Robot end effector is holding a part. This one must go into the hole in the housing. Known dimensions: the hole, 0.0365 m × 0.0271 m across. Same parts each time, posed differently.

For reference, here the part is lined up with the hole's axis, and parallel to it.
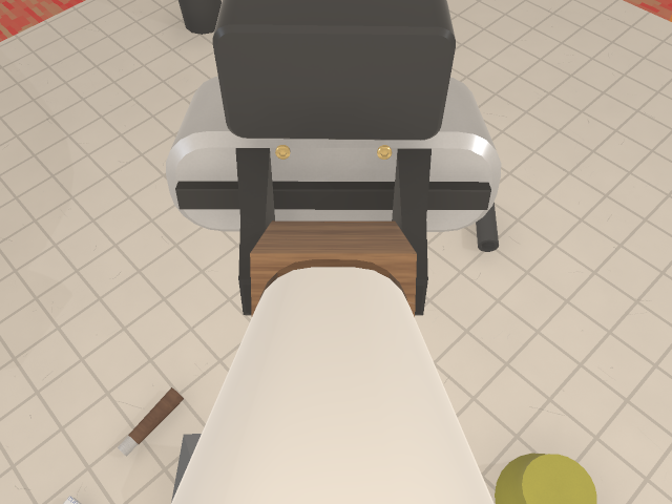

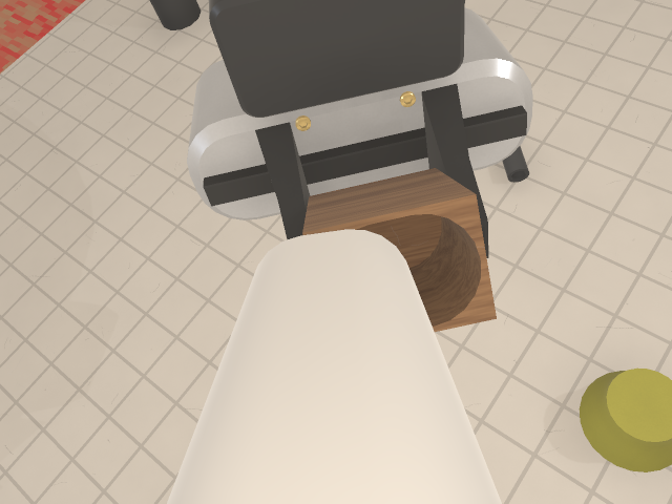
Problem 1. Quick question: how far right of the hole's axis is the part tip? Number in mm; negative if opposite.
-16
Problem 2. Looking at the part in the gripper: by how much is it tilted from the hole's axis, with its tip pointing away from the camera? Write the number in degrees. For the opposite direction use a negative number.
-2
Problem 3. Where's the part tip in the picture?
[331, 289]
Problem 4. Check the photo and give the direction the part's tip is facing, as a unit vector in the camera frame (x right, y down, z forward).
[-0.01, -0.29, 0.96]

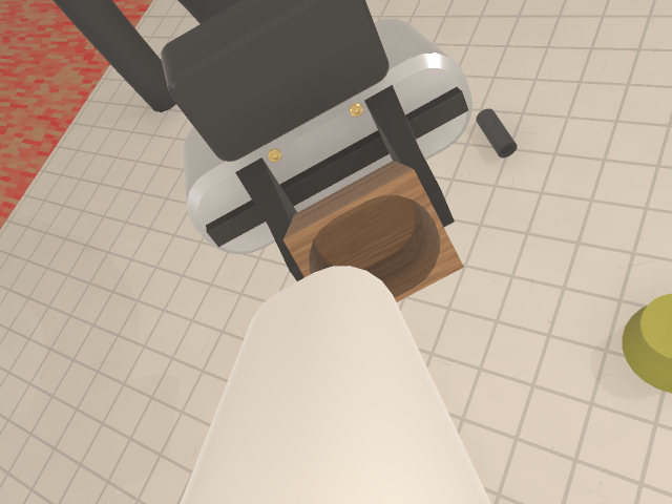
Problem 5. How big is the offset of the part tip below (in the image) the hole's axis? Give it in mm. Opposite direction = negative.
13
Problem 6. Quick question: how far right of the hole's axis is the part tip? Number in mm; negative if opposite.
-13
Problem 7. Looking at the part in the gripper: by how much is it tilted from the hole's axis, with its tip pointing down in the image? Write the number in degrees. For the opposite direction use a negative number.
1
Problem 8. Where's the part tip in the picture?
[323, 332]
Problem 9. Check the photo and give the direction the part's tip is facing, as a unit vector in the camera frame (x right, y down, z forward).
[-0.03, -0.18, 0.98]

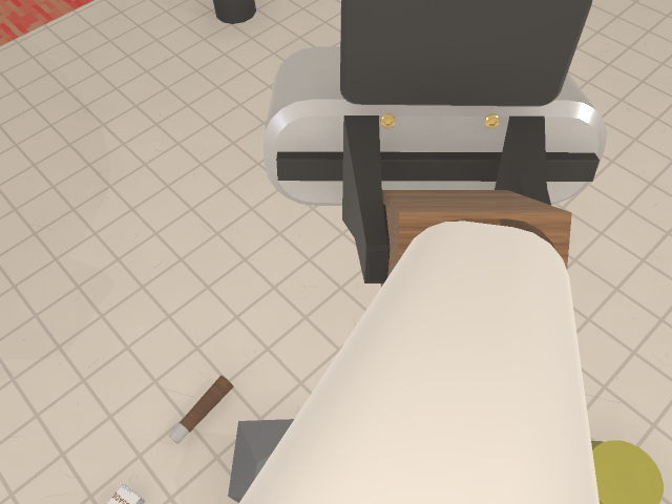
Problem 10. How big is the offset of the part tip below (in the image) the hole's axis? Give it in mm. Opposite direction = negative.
-1
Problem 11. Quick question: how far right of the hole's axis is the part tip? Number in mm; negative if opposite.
-3
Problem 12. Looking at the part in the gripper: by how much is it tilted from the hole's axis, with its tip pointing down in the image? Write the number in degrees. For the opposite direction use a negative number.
-7
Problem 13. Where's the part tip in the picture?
[481, 282]
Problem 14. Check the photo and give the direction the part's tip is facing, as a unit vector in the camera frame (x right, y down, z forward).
[0.31, -0.31, 0.90]
